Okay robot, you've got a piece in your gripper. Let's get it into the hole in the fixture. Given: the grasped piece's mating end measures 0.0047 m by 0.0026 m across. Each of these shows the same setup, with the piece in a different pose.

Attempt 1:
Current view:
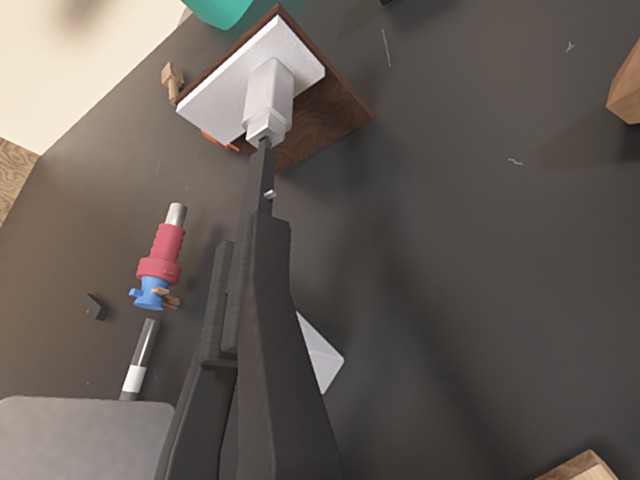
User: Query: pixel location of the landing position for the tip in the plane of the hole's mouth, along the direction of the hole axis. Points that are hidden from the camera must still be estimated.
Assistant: (265, 140)

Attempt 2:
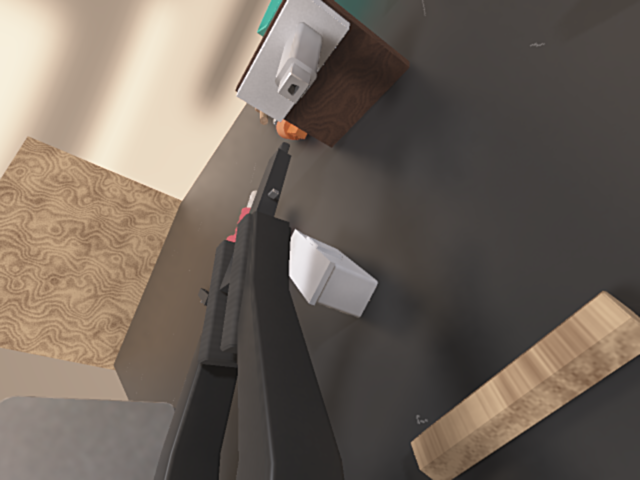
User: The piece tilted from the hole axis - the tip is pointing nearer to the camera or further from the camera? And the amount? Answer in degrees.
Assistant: 2.8° nearer
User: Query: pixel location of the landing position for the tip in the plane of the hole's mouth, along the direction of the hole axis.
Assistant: (296, 91)

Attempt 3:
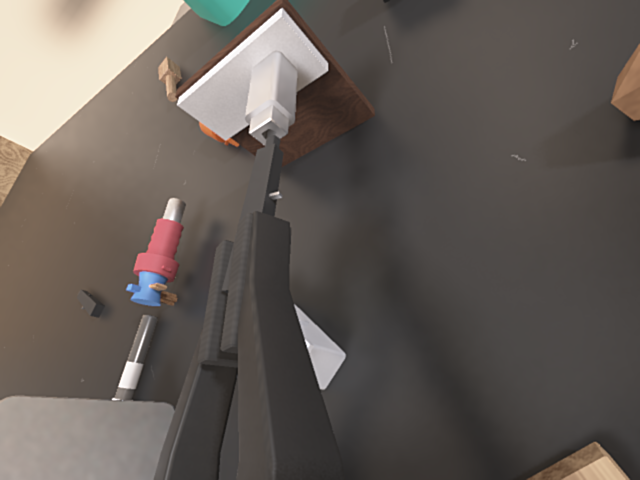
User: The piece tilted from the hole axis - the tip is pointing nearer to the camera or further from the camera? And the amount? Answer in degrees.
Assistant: 3.6° nearer
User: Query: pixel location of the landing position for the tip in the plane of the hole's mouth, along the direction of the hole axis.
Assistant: (273, 132)

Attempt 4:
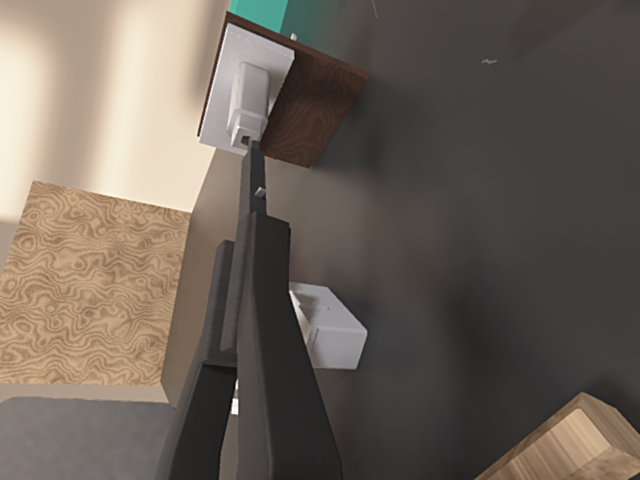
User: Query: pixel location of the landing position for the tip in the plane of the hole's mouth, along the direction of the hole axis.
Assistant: (254, 128)

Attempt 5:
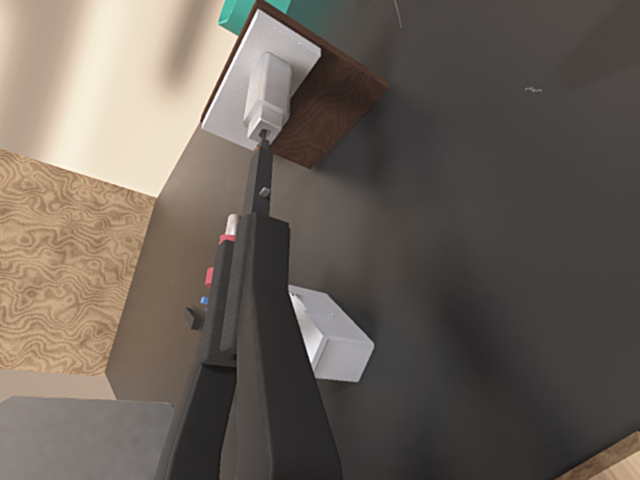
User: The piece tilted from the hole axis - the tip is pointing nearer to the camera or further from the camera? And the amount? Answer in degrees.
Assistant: 0.0°
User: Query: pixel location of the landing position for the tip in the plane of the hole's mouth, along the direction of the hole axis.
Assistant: (264, 133)
